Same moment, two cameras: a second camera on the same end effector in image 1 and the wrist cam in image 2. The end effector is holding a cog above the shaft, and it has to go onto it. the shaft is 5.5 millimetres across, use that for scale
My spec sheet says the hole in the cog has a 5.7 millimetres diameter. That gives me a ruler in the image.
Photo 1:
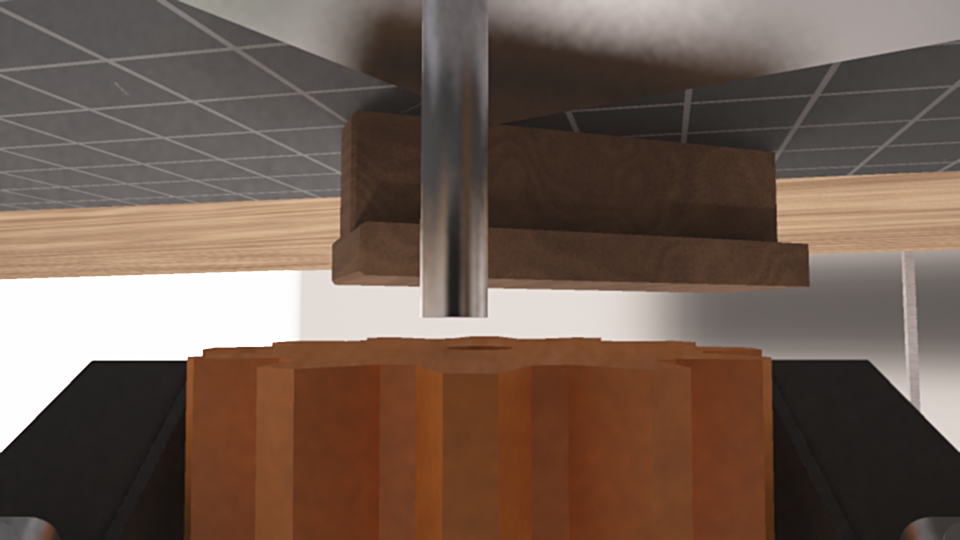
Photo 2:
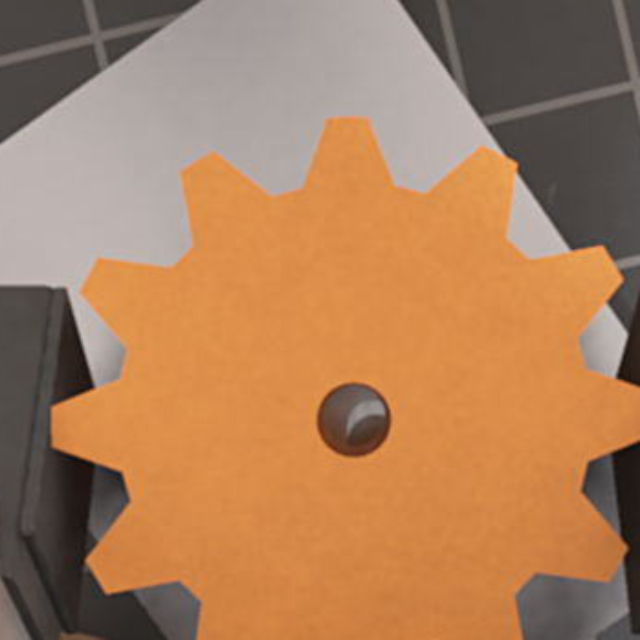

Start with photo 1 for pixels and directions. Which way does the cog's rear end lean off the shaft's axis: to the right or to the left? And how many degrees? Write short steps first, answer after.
Leading end at (479, 348)
10 mm back along its center line: (479, 467)
If it were straight, that would be at (479, 468)
The difference has a component of 0.3 px to the right
At about 11.99 px/mm, that's 0.3 / 11.99 = 0.0 mm
Its rear end leans asin(0.0 / 10) = 0° that way
Final answer: 0°
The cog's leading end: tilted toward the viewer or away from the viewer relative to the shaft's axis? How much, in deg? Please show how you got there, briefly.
Leading end at (479, 348)
10 mm back along its center line: (479, 467)
If it were straight, that would be at (479, 468)
The difference has a component of 0.8 px away from the viewer
At about 2.19 px/mm, that's 0.8 / 2.19 = 0.4 mm
Its rear end leans asin(0.4 / 10) = 2° that way, so its leading end points toward the viewer
Final answer: toward, 2°
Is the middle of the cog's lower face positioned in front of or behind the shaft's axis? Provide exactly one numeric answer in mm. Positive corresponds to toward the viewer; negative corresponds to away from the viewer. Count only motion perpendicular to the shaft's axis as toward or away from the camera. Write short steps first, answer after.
Leading end at (479, 348), shaft at (454, 317)
Gap along the axis ≈ 2.5 mm
Pushed straight on, it lands at (480, 318)
Its miss has a component of 0.5 px away from the viewer
Scale that way ≈ 0.18 px/mm
Offset = 0.5 / 0.18 = 2.8 mm
Final answer: -2.8
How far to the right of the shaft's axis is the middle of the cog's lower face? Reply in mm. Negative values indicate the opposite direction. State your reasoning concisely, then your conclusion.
Leading end at (479, 348), shaft at (454, 317)
Gap along the axis ≈ 2.5 mm
Pushed straight on, it lands at (480, 318)
Its miss has a component of 26.0 px to the right
Scale that way ≈ 12.1 px/mm
Offset = 26.0 / 12.1 = 2.1 mm
Final answer: 2.1
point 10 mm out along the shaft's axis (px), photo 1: (453, 443)
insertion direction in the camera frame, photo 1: [0.00, -1.00, 0.08]
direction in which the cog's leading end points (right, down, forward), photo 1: [0.00, -1.00, 0.04]
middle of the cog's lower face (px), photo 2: (353, 415)
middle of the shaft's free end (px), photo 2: (376, 443)
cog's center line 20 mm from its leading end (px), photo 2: (353, 419)
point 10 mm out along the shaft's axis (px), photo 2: (378, 451)
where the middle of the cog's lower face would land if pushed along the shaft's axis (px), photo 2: (353, 414)
